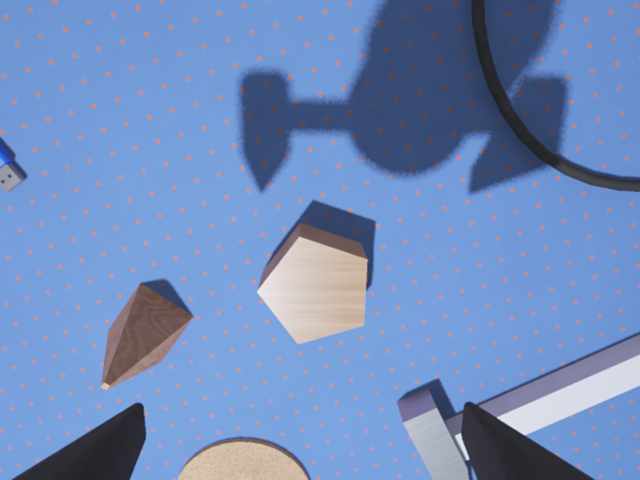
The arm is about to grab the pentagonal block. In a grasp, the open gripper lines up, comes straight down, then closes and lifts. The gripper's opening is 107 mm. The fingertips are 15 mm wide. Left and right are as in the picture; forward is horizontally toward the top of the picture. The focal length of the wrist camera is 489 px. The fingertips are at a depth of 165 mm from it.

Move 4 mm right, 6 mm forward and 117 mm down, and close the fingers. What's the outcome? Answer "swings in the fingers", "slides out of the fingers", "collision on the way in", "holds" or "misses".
holds

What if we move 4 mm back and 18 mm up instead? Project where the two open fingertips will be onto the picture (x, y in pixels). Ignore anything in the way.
[127, 467] and [479, 465]

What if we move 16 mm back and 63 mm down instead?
[191, 366] and [419, 366]

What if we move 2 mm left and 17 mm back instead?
[143, 463] and [452, 461]

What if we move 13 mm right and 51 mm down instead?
[212, 348] and [456, 348]
